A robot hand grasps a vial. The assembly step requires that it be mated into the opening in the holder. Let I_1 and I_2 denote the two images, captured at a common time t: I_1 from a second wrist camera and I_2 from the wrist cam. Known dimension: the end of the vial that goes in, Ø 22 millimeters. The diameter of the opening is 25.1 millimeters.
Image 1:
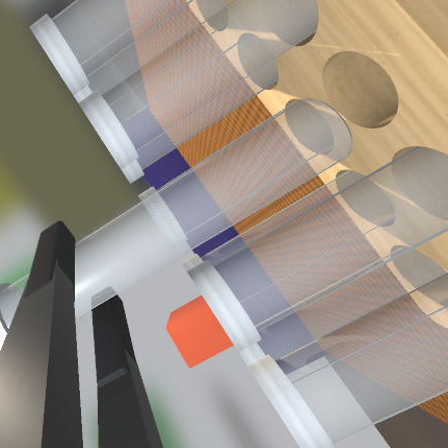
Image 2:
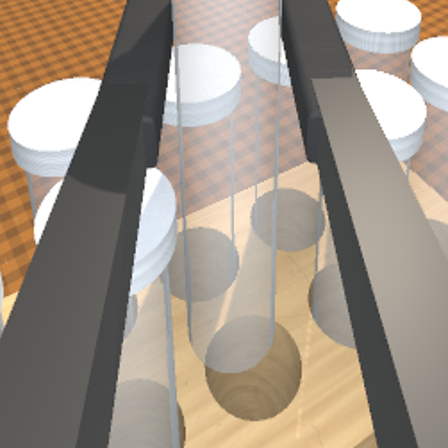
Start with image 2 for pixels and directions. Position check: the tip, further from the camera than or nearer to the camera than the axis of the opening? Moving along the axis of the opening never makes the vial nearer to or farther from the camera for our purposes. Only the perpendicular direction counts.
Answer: further
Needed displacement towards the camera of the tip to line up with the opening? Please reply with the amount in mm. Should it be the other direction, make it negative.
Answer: +1.7
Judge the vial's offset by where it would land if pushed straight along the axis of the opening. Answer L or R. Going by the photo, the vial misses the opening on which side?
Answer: L
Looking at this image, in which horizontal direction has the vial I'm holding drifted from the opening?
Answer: To the left.
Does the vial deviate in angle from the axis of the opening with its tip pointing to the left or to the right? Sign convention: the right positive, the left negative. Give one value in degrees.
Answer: 0
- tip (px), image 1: (324, 127)
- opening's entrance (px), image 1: (356, 91)
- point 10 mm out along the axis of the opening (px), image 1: (323, 111)
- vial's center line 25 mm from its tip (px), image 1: (250, 173)
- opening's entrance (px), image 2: (253, 363)
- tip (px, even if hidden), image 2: (231, 328)
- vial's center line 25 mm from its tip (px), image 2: (230, 255)
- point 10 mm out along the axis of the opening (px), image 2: (253, 336)
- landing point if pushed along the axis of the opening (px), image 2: (231, 356)
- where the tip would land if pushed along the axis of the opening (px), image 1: (357, 107)
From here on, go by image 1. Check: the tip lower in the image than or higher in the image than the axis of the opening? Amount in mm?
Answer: 4.1 mm lower
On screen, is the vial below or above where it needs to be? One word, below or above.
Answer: below
